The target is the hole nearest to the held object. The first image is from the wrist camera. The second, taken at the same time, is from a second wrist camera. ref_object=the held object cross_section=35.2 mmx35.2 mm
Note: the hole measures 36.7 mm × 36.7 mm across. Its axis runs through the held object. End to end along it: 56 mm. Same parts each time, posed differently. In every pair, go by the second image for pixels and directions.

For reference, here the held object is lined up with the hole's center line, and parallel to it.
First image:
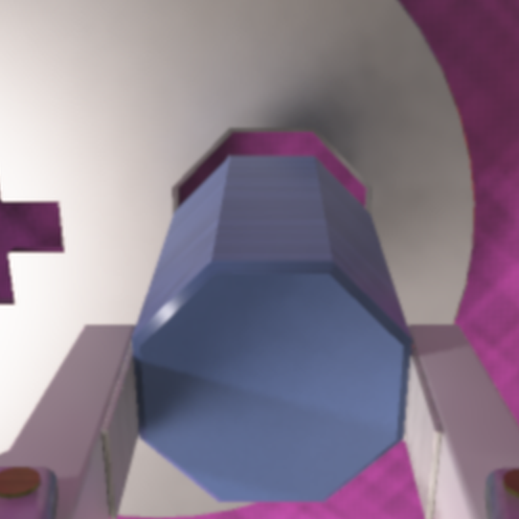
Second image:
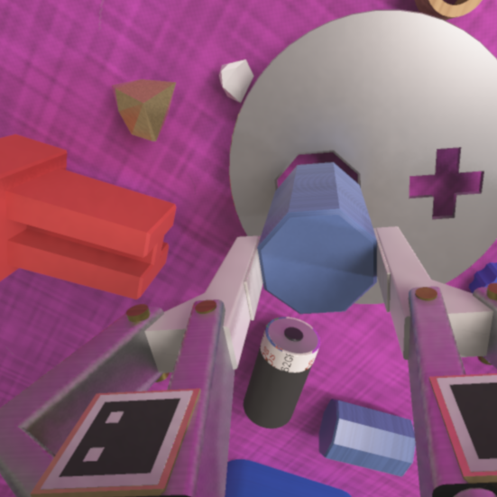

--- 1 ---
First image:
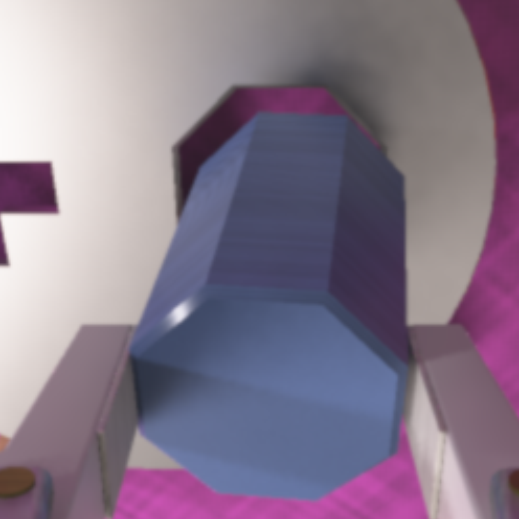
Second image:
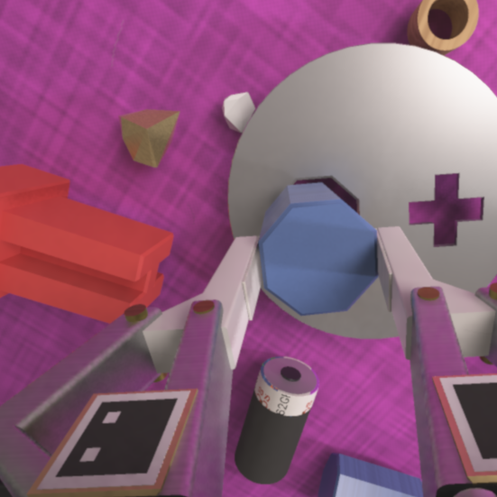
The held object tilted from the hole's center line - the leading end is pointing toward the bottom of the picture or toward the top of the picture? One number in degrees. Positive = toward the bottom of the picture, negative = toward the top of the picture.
+2
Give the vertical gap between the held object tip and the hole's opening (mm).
7 mm

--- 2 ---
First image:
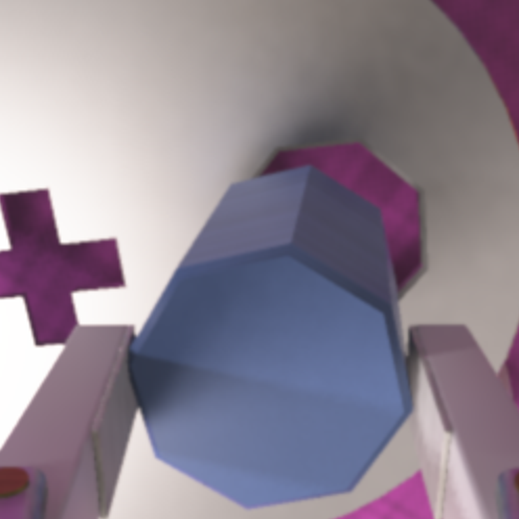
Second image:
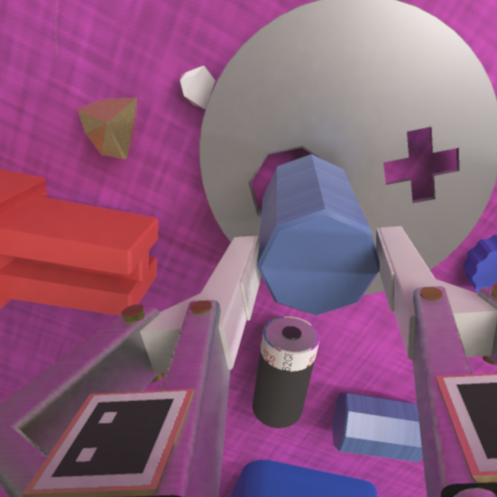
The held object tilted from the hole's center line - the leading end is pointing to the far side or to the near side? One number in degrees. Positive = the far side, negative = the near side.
-2
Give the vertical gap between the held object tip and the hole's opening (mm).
13 mm

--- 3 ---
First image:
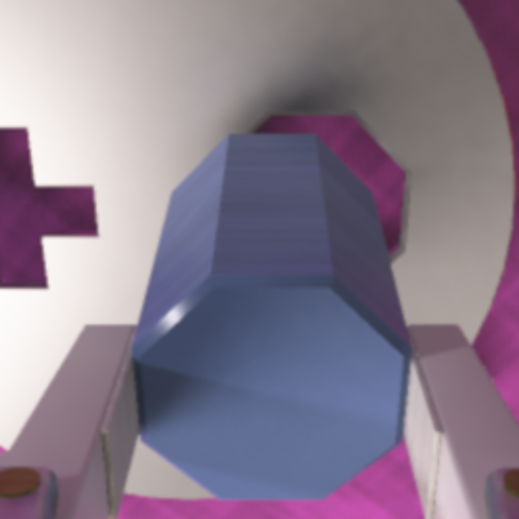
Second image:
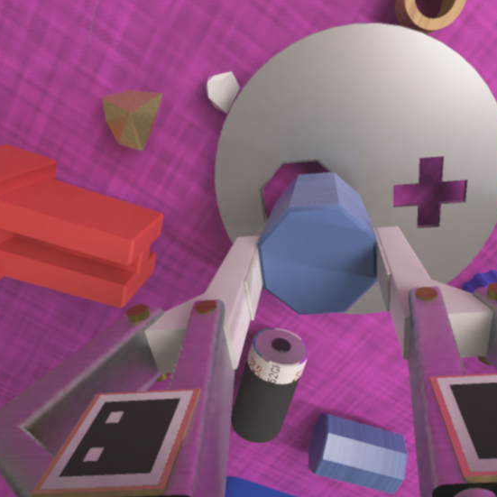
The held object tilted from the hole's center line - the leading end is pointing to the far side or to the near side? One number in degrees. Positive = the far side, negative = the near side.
+3
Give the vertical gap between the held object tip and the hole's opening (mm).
13 mm
